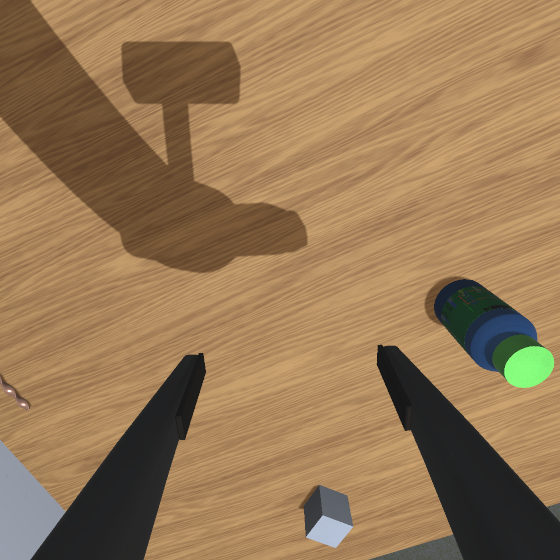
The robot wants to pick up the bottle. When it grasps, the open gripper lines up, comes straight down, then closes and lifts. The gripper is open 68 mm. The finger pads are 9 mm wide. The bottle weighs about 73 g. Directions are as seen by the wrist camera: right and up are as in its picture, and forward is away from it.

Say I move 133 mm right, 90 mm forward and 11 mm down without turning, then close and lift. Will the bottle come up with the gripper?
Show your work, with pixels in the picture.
Open fingertips: (443, 348) and (551, 343)
Their height above the table: 65 mm
Way in: clear.
The fingers overlap it by 24 mm from their tips.
Width at the pads: 37 mm
Once gripped, the pads press on it about 30° from head-on.
Weight: about 73 g
Center of mass: (485, 327), 0 mm horizontally from the middle of where it's gripped
The pads can hold that.
Answer: Yes.

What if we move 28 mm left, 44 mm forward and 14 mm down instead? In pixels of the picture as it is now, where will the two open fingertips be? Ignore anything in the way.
(166, 370) and (299, 364)

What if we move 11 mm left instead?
(177, 362) and (348, 354)

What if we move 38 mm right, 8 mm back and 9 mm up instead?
(303, 343) and (486, 334)
